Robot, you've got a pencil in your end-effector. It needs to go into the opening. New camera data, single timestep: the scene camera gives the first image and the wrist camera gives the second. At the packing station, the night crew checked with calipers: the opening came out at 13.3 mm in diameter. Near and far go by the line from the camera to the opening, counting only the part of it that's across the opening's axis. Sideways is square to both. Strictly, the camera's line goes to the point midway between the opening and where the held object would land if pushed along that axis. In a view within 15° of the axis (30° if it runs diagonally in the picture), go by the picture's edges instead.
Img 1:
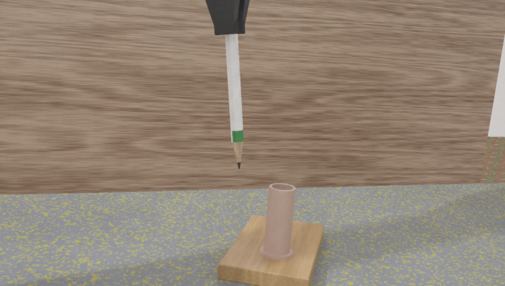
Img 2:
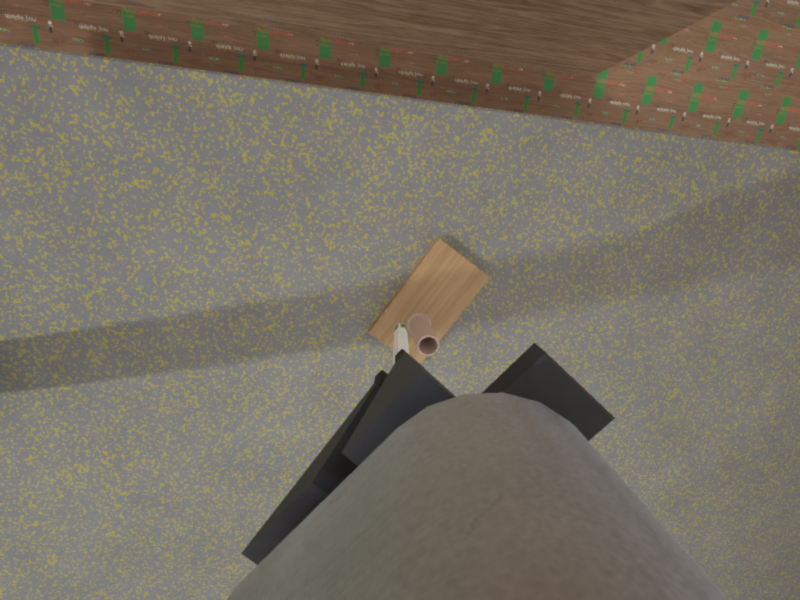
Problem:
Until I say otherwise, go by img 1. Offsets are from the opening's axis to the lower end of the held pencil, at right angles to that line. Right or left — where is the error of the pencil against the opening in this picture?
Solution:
Left
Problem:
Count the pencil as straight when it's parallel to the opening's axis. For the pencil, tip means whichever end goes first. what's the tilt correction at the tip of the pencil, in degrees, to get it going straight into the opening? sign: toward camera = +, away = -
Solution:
-2°
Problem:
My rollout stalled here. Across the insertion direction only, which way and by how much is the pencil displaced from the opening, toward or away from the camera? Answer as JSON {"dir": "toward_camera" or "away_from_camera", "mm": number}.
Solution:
{"dir": "away_from_camera", "mm": 10.1}
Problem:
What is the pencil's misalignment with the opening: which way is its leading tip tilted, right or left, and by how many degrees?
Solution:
Right, 8 degrees
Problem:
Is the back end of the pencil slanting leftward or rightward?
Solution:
It slants leftward.
